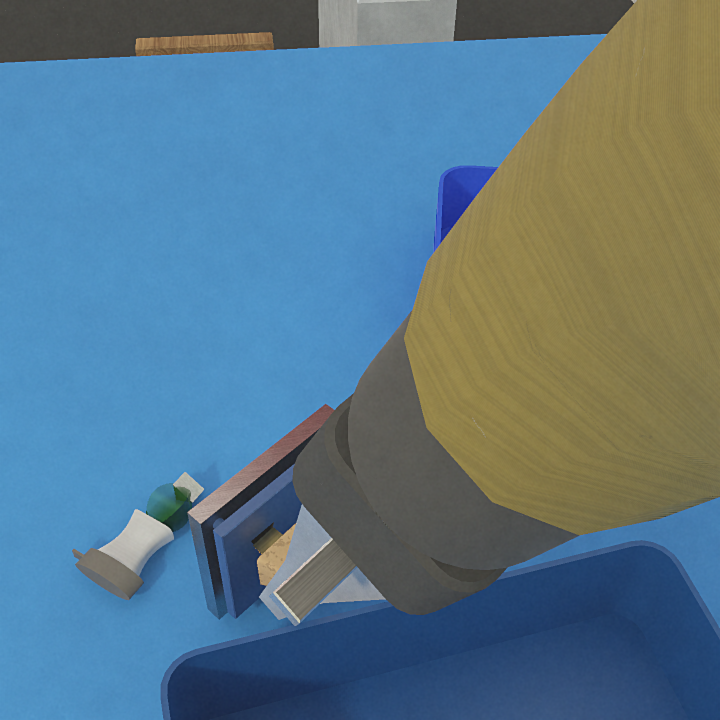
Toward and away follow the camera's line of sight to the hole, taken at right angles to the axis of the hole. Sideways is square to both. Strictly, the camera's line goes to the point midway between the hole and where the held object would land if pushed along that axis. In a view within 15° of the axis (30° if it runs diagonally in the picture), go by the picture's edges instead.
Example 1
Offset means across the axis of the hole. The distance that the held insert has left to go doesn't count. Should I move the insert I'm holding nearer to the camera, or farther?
I should move it farther.
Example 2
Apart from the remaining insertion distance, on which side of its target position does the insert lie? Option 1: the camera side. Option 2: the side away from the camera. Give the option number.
1
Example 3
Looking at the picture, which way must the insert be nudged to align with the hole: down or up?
Up
